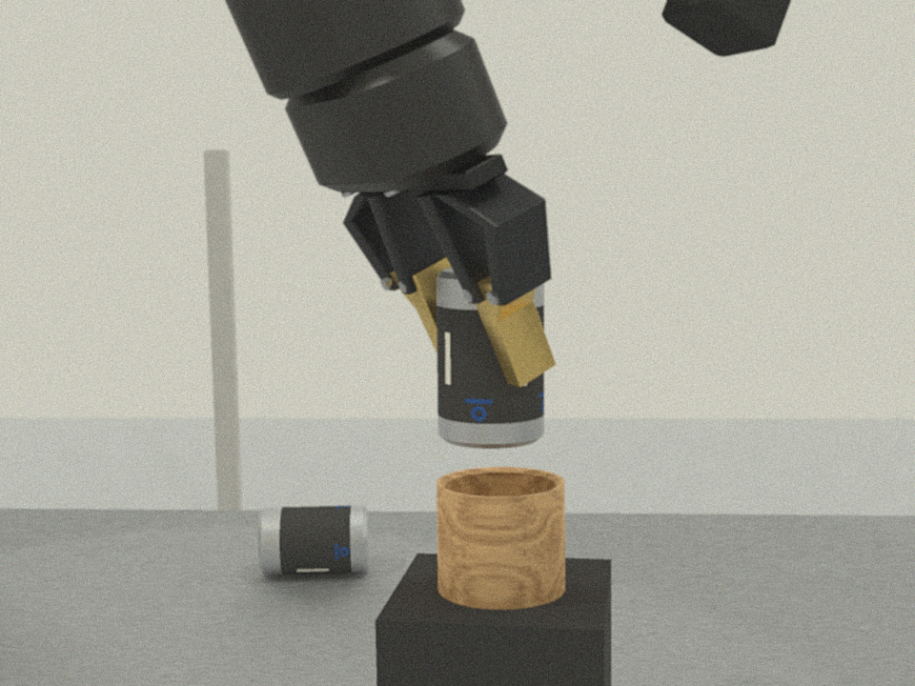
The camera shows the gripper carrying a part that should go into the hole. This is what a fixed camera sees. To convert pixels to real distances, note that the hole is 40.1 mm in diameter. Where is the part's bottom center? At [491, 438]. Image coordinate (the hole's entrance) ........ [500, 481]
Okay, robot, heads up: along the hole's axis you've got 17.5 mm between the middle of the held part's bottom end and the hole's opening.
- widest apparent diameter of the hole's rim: 112 px
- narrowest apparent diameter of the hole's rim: 27 px
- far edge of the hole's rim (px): [500, 468]
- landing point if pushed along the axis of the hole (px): [491, 487]
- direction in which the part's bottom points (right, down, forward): [0.01, 0.99, 0.13]
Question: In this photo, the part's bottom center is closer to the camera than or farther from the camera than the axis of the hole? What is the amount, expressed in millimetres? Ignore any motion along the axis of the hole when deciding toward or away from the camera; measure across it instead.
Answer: closer, 8.1 mm
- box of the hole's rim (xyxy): [444, 468, 556, 495]
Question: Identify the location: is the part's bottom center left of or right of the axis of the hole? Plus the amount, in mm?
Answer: left, 3.1 mm
